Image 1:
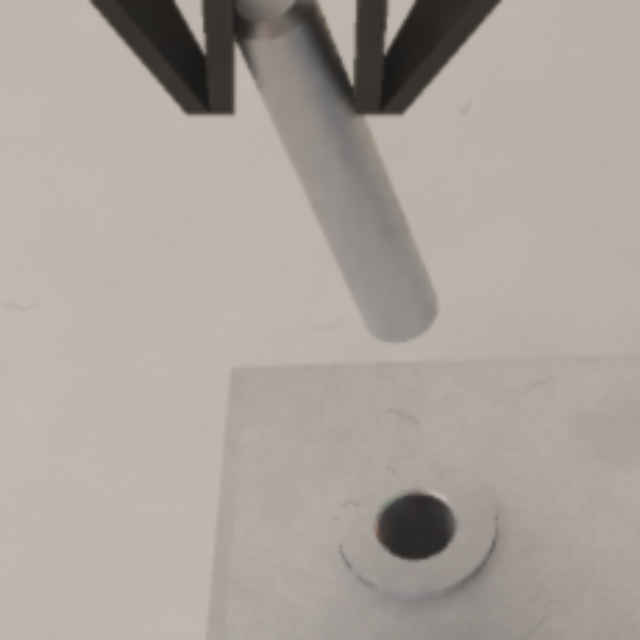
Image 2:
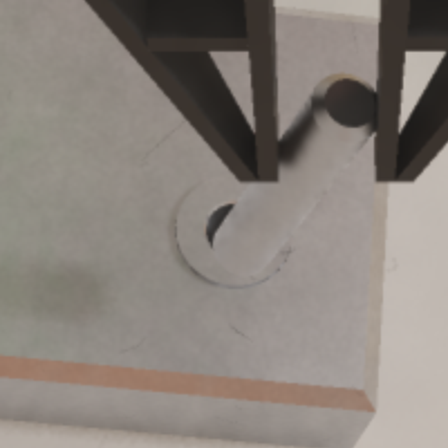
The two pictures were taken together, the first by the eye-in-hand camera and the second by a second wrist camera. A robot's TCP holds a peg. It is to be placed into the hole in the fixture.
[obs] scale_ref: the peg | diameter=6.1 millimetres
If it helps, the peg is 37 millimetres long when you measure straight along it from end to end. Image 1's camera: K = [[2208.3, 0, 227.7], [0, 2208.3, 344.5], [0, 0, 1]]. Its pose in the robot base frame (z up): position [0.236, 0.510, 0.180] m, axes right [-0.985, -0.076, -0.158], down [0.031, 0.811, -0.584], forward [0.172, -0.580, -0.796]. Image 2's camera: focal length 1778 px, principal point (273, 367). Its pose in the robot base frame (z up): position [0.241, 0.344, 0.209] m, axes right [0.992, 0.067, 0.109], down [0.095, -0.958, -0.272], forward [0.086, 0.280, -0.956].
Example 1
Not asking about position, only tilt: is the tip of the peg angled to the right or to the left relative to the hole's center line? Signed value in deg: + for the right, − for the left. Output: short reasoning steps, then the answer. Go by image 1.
Tip at (403, 317)
30 mm back along its center line: (296, 67)
If it were straight, that would be at (362, 56)
The difference has a component of 66.4 px to the left
At about 14.61 px/mm, that's 66.4 / 14.61 = 4.5 mm
Its back end leans asin(4.5 / 30) = 9° that way, so its tip points to the right
So: 9

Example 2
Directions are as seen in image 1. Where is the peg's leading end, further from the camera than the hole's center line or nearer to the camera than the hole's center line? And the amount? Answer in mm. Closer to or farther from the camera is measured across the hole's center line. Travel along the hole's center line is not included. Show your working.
Image 1: tip at (403, 317), hole at (416, 524)
Image 2: tip at (240, 250), hole at (234, 229)
Let g be the gap along the axis, d the offset away from image 1's camera, and s the offset to the right in image 1
s ≈ 1.7 mm
In image 1 it looks 16.2 mm out along the axis: 0.53 g + 0.85 d - 0.01 s = 16.2
In image 2 it looks -1.9 mm out along the axis: 0.36 g - 0.89 d - 0.3 s = -1.9
Solving: g = 17.0 mm, d = 8.5 mm
So: Further, 8.5 mm

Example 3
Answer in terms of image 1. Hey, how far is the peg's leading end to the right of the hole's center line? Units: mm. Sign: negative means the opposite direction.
1.7
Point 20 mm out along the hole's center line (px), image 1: (392, 387)
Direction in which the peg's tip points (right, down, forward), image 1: [0.31, 0.56, 0.77]
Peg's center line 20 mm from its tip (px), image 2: (293, 178)
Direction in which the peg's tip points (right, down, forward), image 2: [-0.26, 0.26, 0.93]
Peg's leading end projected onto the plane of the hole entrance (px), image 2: (226, 302)
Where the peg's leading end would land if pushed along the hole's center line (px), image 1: (422, 437)
